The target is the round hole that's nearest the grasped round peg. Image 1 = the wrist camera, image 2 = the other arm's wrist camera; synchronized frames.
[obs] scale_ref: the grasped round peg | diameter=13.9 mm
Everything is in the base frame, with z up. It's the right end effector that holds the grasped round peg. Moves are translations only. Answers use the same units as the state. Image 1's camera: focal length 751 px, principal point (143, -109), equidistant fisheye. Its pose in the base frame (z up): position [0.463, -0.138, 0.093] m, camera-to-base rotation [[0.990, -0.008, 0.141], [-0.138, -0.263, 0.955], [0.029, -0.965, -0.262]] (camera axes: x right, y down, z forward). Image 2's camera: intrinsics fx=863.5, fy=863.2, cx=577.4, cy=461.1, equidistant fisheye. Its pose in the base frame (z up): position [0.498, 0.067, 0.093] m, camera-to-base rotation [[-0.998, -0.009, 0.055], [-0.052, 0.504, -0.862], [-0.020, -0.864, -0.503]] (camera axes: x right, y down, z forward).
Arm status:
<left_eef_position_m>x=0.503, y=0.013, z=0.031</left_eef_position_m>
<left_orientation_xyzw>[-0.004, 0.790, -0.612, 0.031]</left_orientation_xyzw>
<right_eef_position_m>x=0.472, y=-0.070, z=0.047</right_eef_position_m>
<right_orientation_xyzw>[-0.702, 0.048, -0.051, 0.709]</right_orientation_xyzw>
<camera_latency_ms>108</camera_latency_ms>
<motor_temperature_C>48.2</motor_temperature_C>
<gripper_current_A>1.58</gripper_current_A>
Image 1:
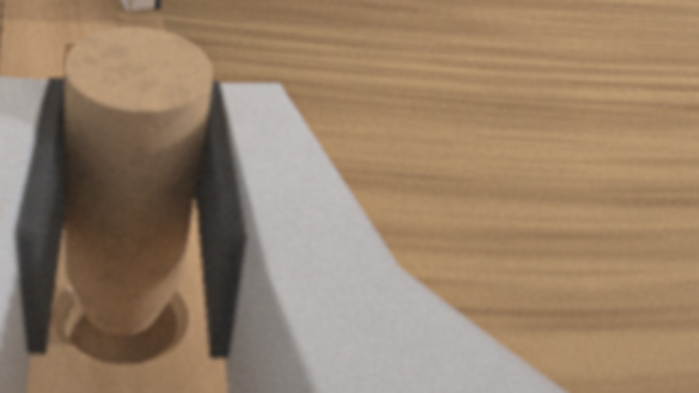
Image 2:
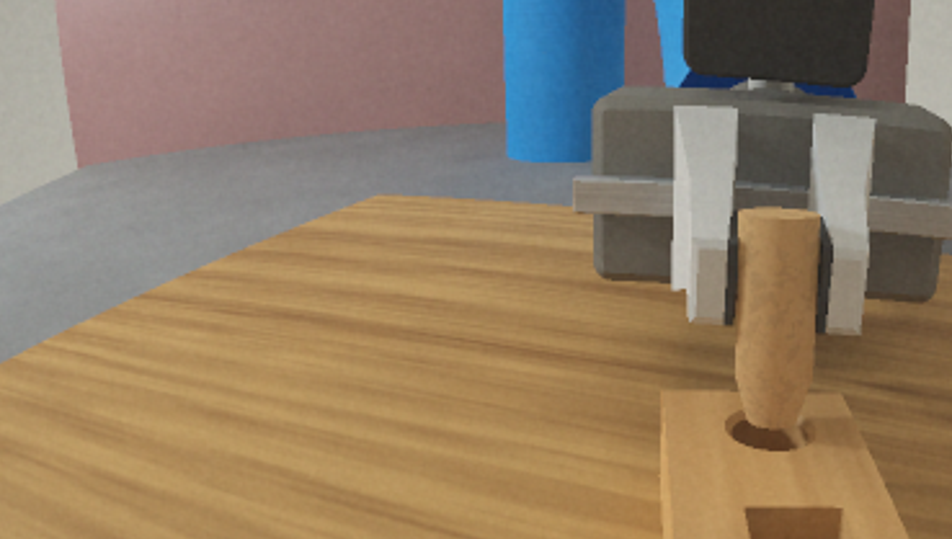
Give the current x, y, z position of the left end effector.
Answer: x=0.503, y=0.013, z=0.031
